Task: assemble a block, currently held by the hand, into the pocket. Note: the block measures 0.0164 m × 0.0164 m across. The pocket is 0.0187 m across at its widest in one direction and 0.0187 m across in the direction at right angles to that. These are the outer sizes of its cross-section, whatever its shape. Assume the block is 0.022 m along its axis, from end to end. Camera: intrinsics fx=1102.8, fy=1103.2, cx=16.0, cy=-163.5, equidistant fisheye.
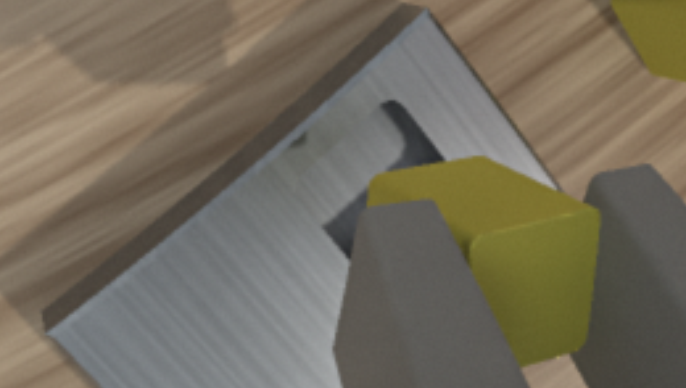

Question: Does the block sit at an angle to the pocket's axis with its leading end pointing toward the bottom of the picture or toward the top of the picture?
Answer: Up

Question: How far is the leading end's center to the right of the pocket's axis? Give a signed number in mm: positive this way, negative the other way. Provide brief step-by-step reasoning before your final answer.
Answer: Leading end at [426, 230], pocket at [381, 188]
Gap along the axis ≈ 21.0 mm
Pushed straight in, it lands at [366, 188]
Its miss has a component of 15.2 px to the left
Scale that way ≈ 6.97 px/mm
Offset = 15.2 / 6.97 = 2.2 mm
So: -2.2

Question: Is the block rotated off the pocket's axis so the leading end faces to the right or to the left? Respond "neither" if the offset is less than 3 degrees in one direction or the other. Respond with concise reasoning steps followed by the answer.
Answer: Leading end at [426, 230]
20 mm back along its center line: [524, 291]
If it were straight, that would be at [502, 281]
The difference has a component of 24.1 px to the right
At about 8.78 px/mm, that's 24.1 / 8.78 = 2.7 mm
Its rear end leans asin(2.7 / 20) = 8° that way, so its leading end points to the left
So: Left

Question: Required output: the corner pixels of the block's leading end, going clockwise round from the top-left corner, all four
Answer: [367, 174], [488, 152], [479, 280], [361, 306]

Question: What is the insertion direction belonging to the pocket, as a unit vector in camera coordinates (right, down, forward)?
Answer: [-0.04, 0.07, 1.00]

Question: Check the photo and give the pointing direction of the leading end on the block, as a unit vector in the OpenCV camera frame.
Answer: [-0.17, -0.01, 0.99]

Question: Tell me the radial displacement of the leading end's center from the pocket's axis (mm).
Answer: 2.2 mm
